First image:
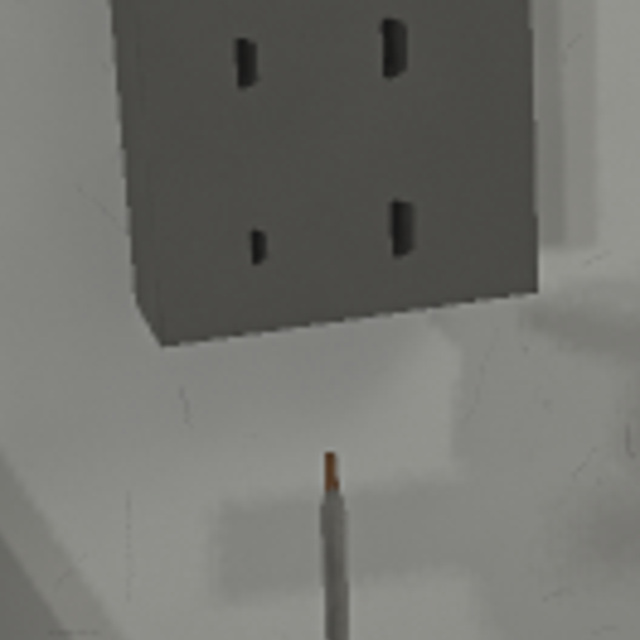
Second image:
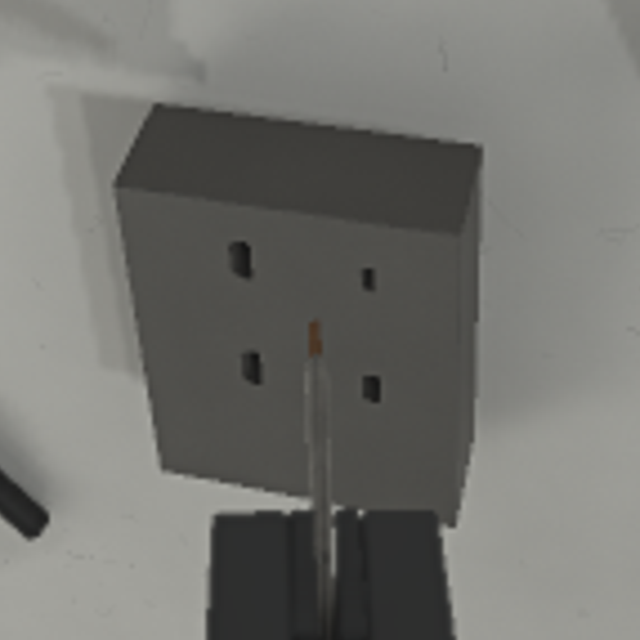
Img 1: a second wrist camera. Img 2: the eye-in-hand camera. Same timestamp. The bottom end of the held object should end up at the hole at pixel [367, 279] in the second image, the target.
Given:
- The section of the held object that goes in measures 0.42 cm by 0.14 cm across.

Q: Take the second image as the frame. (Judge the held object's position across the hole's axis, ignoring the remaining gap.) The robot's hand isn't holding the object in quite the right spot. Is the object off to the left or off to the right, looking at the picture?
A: It's off to the left.
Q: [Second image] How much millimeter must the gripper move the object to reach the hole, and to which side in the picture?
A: 4.7 mm to the right
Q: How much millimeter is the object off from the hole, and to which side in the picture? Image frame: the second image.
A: 4.7 mm to the left
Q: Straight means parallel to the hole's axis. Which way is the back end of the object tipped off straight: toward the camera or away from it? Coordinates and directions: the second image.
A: The back end is tipped toward the camera.
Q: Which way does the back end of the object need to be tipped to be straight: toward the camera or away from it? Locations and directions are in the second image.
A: The back end needs to be tipped away from the camera.
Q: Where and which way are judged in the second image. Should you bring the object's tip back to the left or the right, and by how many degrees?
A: The right, 12°
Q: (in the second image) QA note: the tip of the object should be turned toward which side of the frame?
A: Right
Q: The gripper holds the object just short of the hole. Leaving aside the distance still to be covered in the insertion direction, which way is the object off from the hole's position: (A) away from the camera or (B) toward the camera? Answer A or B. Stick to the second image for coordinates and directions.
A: B
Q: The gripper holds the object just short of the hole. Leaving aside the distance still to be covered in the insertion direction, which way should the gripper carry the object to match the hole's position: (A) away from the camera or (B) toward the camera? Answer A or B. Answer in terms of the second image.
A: A
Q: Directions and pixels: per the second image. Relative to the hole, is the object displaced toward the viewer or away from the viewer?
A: Toward the viewer
